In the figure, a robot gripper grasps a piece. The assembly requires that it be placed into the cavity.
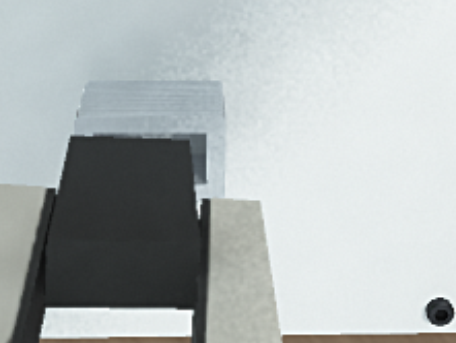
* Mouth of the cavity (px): [150, 159]
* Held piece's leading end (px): [128, 164]
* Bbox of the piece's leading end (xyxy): [67, 135, 189, 192]
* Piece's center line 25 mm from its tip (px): [123, 259]
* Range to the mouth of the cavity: 14.3 cm
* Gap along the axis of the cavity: 10.5 mm
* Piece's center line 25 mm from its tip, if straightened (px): [110, 275]
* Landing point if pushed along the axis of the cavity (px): [134, 129]
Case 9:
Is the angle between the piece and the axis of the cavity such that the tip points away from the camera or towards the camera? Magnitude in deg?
Away, 5 degrees
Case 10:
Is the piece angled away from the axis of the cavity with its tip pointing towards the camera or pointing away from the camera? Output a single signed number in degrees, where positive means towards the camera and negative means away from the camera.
-5
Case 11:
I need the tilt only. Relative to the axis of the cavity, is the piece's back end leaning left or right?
Right
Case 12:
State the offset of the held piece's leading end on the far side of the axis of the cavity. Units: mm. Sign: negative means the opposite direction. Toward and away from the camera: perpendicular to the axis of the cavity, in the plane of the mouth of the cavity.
-4.8
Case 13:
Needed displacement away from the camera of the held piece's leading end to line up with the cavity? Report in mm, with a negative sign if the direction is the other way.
4.8
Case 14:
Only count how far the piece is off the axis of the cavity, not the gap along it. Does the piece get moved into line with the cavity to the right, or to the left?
right
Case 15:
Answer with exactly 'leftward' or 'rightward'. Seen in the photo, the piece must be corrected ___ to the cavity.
rightward
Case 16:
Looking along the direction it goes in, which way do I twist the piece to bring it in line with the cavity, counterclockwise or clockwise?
Twist it 4° counterclockwise.
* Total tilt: 6 degrees
